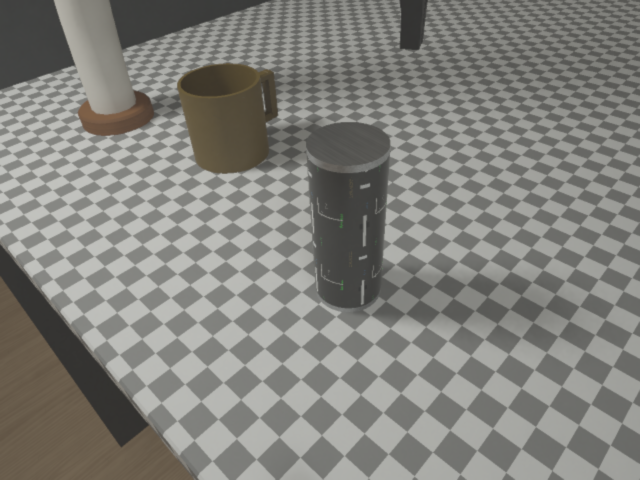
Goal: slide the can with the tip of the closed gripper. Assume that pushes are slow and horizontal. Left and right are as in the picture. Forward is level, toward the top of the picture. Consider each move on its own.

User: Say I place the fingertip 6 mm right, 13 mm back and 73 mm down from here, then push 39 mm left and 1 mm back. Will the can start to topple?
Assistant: Yes.

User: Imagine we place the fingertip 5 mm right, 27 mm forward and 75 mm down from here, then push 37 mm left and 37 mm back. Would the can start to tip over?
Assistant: Yes.

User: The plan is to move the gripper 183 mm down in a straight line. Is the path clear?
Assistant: No.

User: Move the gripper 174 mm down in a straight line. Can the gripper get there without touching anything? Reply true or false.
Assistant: false

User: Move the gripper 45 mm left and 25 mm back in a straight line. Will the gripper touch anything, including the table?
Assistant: No.
